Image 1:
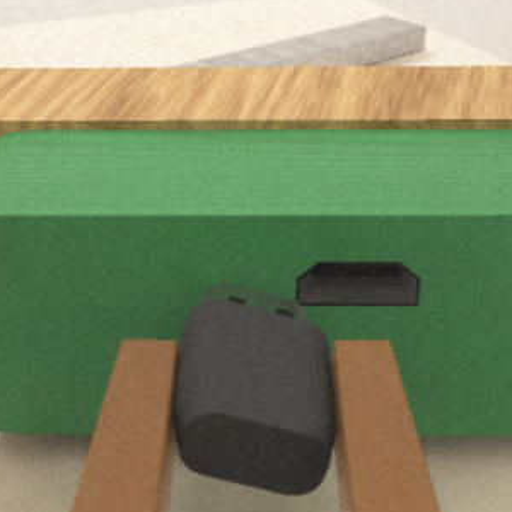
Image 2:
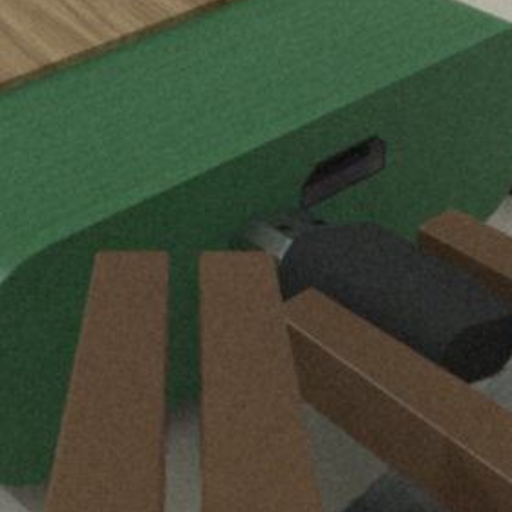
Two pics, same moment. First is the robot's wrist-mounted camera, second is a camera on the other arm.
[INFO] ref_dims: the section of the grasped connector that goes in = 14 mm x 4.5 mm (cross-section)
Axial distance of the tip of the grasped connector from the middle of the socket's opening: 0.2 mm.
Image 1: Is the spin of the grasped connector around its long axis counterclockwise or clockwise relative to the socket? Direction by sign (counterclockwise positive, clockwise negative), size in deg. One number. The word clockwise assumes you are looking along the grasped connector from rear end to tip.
-17
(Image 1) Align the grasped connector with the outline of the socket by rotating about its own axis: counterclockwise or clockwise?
counterclockwise
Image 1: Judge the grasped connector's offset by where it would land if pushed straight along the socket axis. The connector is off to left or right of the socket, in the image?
Left
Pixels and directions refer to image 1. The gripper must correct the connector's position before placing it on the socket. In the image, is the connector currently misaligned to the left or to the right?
To the left
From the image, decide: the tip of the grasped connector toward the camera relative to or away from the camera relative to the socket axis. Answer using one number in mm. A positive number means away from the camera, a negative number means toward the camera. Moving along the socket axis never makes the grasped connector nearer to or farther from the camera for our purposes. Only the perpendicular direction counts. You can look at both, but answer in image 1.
1.6
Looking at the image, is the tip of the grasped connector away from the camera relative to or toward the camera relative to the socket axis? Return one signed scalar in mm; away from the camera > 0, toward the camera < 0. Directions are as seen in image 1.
1.6
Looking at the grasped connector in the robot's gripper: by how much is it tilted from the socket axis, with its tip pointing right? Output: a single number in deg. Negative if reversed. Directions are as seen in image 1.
0
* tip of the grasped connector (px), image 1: [255, 305]
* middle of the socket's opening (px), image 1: [358, 284]
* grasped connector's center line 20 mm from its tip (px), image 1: [255, 390]
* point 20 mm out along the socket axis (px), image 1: [372, 368]
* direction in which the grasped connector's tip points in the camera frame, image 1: [0.03, -0.56, 0.83]
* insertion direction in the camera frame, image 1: [0.03, -0.56, 0.83]
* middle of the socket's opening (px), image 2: [344, 169]
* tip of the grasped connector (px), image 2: [271, 227]
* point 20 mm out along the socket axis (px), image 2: [470, 237]
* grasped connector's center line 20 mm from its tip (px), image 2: [395, 301]
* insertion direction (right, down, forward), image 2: [-0.65, -0.47, 0.60]
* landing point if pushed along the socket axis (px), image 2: [270, 226]
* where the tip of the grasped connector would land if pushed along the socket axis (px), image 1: [255, 304]
